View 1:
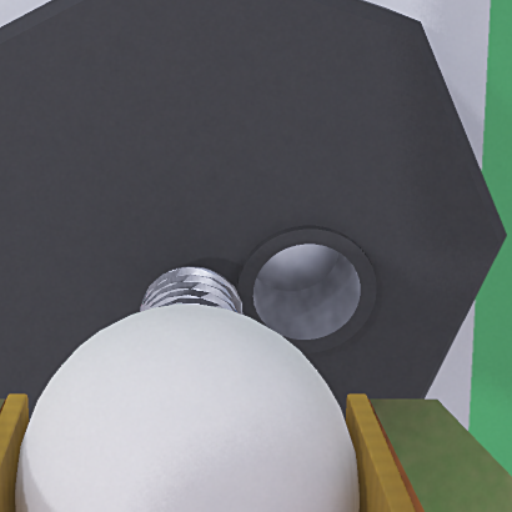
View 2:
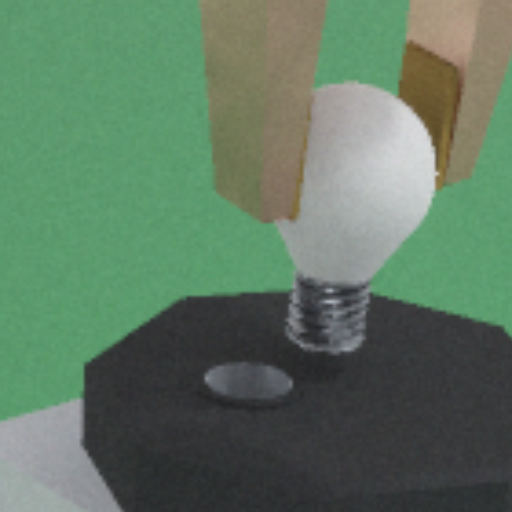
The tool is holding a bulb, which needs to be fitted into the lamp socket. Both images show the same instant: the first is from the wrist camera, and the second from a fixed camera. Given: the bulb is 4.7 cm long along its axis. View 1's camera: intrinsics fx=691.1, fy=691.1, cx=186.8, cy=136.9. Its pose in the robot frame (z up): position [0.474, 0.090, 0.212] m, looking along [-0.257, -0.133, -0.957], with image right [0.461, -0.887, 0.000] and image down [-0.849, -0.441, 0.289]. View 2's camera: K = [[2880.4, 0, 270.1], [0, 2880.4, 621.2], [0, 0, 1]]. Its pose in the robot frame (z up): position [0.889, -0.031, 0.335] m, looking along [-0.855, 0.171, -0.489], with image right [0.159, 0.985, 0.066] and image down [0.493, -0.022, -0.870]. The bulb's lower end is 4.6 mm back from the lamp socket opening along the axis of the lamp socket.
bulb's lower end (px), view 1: [191, 311]
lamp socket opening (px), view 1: [306, 293]
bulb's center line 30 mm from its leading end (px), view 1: [187, 463]
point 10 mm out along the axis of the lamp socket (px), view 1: [319, 332]
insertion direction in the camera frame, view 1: [0.00, -0.29, 0.96]
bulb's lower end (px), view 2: [324, 338]
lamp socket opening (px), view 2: [248, 380]
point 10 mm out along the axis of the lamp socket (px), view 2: [252, 328]
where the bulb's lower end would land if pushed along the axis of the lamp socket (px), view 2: [322, 362]
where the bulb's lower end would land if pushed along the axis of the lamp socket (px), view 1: [191, 294]
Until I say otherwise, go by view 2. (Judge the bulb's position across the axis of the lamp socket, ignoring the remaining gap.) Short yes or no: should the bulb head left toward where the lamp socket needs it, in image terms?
Yes
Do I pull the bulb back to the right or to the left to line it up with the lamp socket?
left
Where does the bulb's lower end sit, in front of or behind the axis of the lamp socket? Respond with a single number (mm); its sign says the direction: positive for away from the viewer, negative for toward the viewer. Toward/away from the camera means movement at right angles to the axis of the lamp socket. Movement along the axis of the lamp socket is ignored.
10
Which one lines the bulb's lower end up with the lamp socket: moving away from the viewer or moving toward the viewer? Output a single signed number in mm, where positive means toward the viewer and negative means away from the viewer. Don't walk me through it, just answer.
10
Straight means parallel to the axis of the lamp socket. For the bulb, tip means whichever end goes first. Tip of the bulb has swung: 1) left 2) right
1
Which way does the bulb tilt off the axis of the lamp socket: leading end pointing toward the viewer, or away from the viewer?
away
